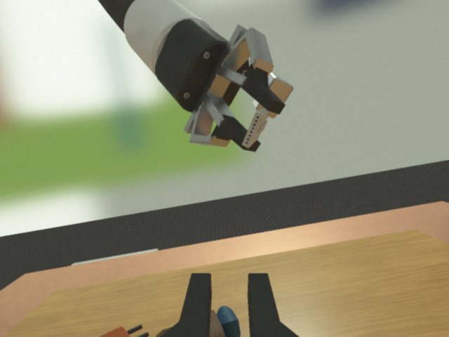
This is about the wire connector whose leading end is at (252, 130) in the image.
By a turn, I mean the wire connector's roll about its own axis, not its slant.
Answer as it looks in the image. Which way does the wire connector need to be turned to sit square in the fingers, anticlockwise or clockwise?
clockwise

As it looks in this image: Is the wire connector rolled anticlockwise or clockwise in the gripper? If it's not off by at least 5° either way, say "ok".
anticlockwise

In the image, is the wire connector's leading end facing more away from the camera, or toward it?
toward
